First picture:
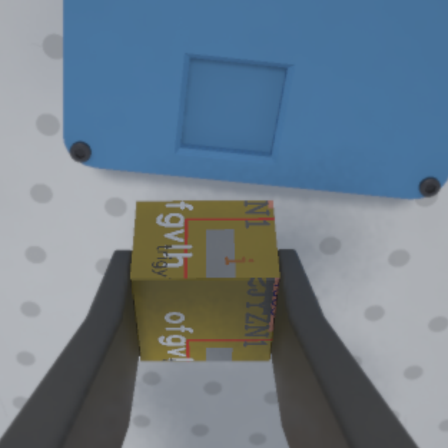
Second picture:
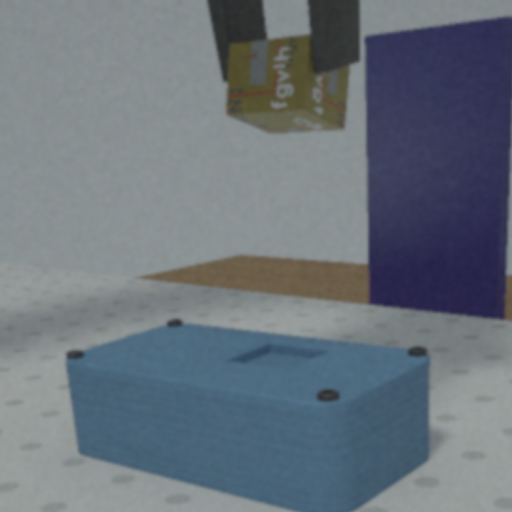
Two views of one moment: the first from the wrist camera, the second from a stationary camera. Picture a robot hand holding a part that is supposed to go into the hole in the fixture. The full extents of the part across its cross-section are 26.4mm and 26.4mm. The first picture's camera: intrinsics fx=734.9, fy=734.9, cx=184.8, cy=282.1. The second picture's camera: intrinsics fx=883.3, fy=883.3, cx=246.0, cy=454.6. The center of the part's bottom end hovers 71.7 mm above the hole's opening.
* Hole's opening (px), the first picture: (232, 111)
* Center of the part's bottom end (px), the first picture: (204, 245)
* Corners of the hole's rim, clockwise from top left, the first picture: (189, 59), (288, 70), (271, 159), (180, 150)
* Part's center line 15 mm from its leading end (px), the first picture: (204, 302)
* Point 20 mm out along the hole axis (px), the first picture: (234, 141)
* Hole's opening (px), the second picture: (277, 352)
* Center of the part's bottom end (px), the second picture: (286, 122)
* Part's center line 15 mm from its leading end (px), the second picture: (289, 70)
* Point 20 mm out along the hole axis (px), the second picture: (274, 293)
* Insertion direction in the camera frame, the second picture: [0.07, 0.93, 0.36]
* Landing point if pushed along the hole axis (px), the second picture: (297, 355)
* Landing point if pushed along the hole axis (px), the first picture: (204, 108)
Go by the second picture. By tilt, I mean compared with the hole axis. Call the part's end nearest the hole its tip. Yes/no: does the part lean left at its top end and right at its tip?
no
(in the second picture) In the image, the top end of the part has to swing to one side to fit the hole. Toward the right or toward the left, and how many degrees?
Toward the left, 7°
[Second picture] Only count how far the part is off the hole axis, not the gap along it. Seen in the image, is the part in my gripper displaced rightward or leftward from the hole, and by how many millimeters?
Rightward, 6.5 mm
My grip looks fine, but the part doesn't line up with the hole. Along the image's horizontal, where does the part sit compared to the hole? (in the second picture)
To the right of it.
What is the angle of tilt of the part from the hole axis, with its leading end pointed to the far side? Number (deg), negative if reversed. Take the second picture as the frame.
-13
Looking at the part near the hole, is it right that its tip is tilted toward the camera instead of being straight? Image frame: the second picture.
Yes
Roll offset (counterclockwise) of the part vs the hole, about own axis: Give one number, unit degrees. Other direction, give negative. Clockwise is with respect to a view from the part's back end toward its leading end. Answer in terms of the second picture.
7
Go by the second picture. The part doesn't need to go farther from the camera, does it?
Yes, it does.
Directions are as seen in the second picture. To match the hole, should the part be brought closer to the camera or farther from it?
Farther
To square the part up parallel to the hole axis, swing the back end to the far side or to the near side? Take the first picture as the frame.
Near side
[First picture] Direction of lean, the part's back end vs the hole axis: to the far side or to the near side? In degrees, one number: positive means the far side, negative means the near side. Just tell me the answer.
15
